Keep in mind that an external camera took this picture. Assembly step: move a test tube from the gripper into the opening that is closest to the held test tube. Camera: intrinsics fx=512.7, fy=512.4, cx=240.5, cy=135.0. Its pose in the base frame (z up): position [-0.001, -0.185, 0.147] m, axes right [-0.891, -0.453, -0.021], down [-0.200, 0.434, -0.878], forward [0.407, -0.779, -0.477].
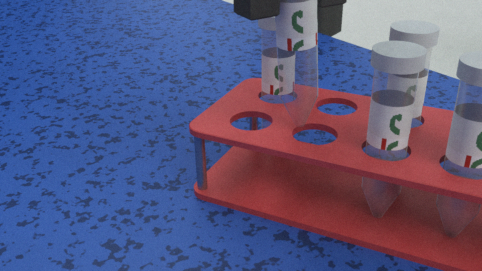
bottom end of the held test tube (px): [299, 124]
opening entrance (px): [314, 133]
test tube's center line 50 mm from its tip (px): [296, 16]
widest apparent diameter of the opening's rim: 46 px
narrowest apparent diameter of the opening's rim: 21 px
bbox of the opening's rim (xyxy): [292, 123, 337, 145]
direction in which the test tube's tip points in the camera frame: [0.09, 0.86, 0.51]
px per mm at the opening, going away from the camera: 1.1
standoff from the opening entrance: 3 mm
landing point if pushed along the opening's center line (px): [299, 129]
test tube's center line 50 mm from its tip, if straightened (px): [304, 14]
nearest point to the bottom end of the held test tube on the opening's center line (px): [315, 128]
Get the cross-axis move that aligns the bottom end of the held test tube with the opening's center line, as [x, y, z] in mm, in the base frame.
[-7.5, 0.6, 0.0]
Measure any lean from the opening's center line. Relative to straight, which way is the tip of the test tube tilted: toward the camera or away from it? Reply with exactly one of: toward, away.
away
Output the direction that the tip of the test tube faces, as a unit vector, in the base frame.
[-0.04, -0.07, -1.00]
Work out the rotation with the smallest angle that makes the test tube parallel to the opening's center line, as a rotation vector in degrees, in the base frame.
[4, -2, 0]
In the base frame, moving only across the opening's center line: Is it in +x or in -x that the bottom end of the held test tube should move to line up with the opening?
-x
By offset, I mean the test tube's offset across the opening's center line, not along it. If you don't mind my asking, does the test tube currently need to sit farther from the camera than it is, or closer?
closer
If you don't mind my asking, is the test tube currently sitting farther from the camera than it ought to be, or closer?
farther
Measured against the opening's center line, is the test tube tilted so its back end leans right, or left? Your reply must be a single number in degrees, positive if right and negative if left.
-4
